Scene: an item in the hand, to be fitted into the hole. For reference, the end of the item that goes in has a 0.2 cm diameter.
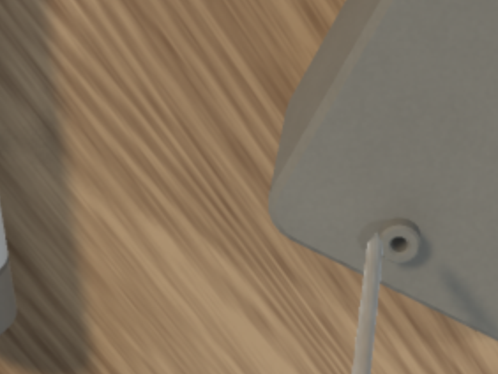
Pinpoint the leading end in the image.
[376, 233]
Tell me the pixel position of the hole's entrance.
[399, 245]
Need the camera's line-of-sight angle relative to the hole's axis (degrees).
30°
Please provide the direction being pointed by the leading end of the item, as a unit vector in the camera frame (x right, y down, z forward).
[0.03, -0.58, 0.82]
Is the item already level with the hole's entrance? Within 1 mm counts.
No
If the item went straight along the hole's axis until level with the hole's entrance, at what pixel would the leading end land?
[378, 201]
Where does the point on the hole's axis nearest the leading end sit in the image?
[398, 279]
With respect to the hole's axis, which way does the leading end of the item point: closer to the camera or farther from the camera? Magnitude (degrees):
Closer, 3°
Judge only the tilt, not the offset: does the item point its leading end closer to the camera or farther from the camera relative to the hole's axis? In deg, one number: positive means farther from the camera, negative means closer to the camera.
-3
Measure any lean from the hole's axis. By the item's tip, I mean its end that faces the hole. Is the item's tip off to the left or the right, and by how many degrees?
The right, 2°
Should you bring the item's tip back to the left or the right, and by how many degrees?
The left, 2°
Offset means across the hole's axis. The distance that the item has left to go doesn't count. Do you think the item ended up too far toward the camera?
Yes
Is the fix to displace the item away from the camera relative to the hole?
Yes
